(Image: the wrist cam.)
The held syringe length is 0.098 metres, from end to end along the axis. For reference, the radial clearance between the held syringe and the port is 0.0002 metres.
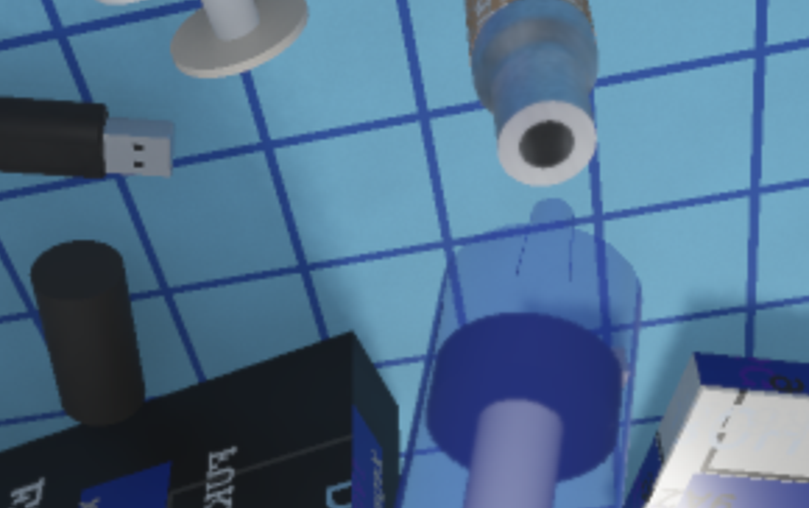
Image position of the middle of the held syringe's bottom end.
(552, 214)

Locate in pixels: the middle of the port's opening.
(546, 144)

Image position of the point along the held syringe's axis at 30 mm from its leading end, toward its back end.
(517, 445)

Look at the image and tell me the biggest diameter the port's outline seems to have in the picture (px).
57 px

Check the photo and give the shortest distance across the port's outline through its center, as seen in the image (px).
46 px

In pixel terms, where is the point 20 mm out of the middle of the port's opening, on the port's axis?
(565, 267)

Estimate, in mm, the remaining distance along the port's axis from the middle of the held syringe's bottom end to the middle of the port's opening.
9.0 mm

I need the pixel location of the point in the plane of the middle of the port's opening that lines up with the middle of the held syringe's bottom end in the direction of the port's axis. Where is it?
(545, 161)

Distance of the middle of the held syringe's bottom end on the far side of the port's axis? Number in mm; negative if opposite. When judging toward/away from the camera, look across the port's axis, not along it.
+2.0

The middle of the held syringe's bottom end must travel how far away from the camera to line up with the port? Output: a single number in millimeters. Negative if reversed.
-2.0

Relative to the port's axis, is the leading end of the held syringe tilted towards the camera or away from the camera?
Towards

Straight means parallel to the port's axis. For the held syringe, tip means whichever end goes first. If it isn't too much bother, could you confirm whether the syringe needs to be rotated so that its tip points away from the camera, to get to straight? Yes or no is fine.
Yes

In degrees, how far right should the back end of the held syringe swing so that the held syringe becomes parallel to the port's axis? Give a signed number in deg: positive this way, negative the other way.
+12

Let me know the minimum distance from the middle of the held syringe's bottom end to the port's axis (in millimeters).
2.1 mm
